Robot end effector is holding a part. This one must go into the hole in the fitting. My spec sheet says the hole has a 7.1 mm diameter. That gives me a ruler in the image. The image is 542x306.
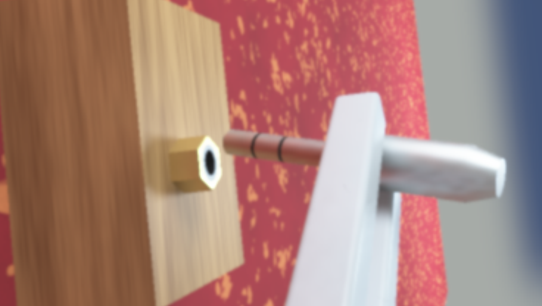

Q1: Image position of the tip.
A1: (227, 141)

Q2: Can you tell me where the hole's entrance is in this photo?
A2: (210, 162)

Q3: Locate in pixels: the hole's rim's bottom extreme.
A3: (211, 176)

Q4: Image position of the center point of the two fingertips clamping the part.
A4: (370, 150)

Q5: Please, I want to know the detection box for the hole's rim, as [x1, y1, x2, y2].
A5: [204, 149, 215, 176]

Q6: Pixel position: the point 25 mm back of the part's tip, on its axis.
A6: (315, 153)

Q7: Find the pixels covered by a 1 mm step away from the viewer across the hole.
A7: 1.6

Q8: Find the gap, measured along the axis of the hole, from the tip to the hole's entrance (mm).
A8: 8.3

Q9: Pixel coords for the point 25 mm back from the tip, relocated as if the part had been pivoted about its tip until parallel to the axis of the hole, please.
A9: (325, 129)

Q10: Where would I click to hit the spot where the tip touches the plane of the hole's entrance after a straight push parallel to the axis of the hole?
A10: (195, 145)

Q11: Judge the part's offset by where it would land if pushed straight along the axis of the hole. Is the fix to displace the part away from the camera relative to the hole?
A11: Yes

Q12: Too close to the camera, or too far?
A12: Too close.

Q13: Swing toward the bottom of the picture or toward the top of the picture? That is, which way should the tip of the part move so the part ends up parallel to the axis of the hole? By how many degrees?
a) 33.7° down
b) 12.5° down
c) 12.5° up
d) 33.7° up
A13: b

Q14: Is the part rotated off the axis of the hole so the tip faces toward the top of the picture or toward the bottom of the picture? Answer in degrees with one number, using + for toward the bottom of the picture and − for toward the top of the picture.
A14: -12.5

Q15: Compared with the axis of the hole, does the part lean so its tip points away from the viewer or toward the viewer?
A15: away

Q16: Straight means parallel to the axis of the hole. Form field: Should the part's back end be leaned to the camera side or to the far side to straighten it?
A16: The back end should be leaned 15.0° to the far side.

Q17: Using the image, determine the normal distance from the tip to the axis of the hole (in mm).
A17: 8.7
